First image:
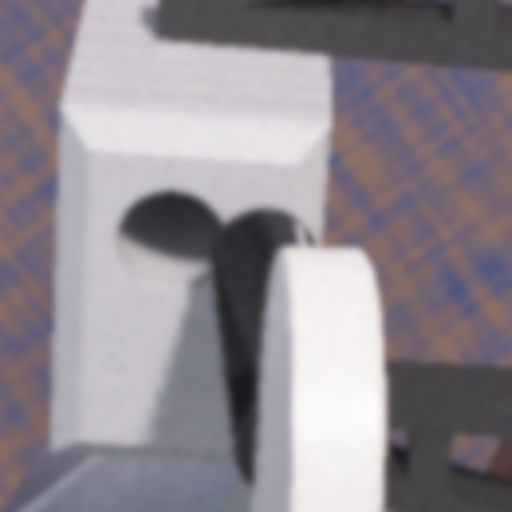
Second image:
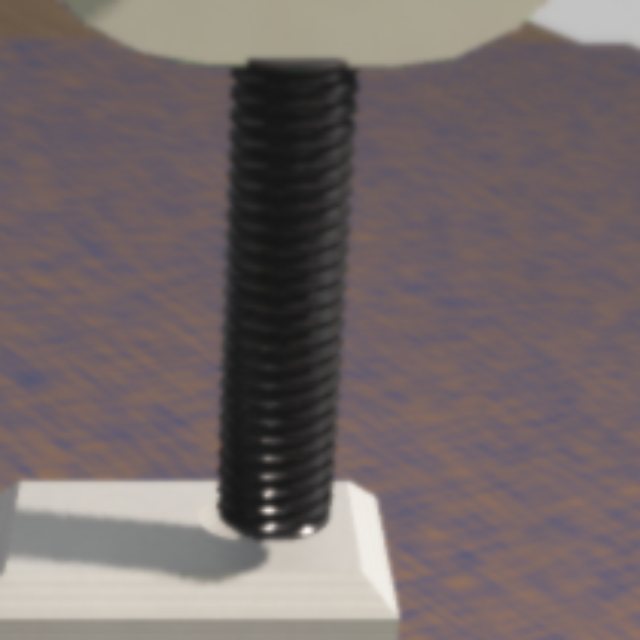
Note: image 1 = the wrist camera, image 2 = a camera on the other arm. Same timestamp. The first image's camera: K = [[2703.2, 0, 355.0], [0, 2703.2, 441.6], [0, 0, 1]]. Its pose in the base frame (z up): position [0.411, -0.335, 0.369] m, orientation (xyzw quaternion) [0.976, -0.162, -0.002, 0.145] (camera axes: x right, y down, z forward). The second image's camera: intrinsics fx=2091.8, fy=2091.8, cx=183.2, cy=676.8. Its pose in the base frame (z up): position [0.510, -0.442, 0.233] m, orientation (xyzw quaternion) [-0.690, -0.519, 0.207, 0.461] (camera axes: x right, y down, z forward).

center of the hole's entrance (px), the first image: [171, 241]
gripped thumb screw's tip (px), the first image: [263, 254]
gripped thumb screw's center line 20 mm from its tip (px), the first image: [282, 370]
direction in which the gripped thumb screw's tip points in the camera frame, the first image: [-0.09, -0.45, 0.89]
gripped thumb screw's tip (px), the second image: [274, 514]
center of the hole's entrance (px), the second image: [256, 516]
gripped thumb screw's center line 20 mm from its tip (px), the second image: [287, 233]
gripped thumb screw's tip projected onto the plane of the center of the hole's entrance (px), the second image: [273, 558]
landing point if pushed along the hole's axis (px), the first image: [264, 236]
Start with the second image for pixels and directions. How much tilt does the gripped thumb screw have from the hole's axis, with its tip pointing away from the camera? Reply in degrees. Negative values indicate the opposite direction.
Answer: +5
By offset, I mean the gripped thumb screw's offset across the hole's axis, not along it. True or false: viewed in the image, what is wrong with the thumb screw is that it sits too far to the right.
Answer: True
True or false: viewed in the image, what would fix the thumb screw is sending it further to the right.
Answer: False
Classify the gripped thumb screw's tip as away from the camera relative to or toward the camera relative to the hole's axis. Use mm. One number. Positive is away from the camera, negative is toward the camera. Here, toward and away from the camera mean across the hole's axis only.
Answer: -6.8
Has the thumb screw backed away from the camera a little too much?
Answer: No
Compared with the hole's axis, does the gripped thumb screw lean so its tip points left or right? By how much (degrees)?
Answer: 1° left
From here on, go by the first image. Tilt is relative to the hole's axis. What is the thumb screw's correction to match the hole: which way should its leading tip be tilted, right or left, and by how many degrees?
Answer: Right, 5 degrees
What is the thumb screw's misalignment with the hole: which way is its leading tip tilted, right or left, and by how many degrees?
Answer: Left, 5 degrees
